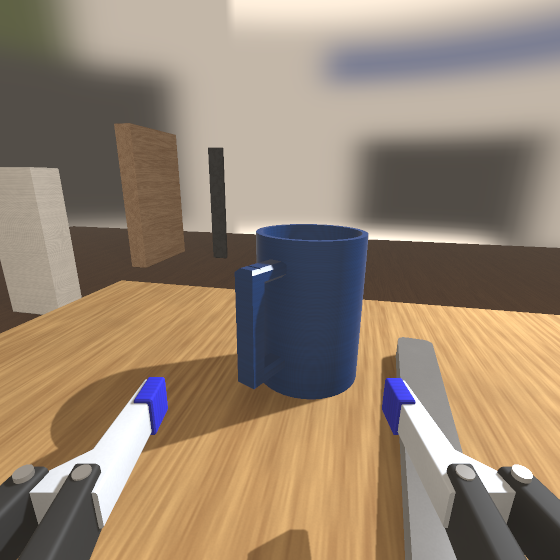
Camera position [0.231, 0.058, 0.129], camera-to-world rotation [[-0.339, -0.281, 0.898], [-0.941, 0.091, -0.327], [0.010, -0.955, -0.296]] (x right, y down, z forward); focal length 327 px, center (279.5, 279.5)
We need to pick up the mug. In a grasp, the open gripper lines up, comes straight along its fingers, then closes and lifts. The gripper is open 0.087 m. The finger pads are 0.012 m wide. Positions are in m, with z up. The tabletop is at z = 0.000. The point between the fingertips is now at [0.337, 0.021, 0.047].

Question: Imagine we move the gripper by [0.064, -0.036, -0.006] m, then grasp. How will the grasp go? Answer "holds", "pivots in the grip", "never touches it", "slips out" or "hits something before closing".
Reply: holds

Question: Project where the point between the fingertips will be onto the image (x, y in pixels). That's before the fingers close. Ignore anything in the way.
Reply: [296, 328]

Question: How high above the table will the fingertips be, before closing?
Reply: 0.041 m

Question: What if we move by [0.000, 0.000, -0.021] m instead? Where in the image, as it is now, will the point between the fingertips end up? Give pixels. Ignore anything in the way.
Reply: [275, 436]

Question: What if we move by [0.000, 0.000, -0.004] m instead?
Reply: [275, 402]

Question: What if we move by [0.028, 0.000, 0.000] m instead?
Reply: [256, 358]
